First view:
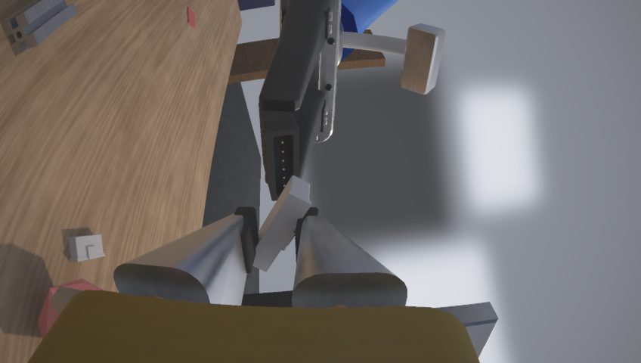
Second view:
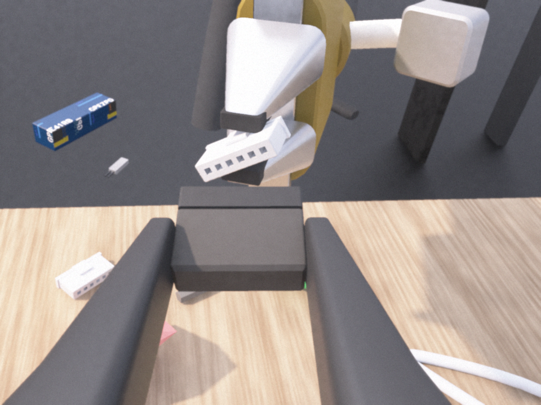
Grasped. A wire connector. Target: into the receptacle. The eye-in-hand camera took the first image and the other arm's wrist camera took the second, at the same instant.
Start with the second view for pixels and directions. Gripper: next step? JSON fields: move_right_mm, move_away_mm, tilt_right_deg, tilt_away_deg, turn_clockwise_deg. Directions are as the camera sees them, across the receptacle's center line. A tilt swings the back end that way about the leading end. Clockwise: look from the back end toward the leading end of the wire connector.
{"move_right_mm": 2.4, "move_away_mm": -5.1, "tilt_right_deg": -16, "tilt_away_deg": -15, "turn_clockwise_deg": -31}
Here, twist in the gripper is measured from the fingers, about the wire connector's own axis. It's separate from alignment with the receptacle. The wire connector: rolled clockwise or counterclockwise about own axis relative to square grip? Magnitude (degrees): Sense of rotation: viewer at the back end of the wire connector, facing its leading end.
clockwise, 31°
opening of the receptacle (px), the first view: [284, 167]
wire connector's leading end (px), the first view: [281, 211]
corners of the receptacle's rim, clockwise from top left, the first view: [273, 136], [293, 134], [294, 193], [276, 196]
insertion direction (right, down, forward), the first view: [-0.27, -0.62, 0.73]
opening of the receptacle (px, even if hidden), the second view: [241, 200]
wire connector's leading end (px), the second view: [235, 161]
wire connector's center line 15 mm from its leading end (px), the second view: [248, 140]
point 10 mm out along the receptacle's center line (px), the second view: [242, 174]
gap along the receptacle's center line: 2.0 cm
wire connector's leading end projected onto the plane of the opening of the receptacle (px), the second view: [232, 211]
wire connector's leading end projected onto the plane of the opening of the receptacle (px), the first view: [272, 174]
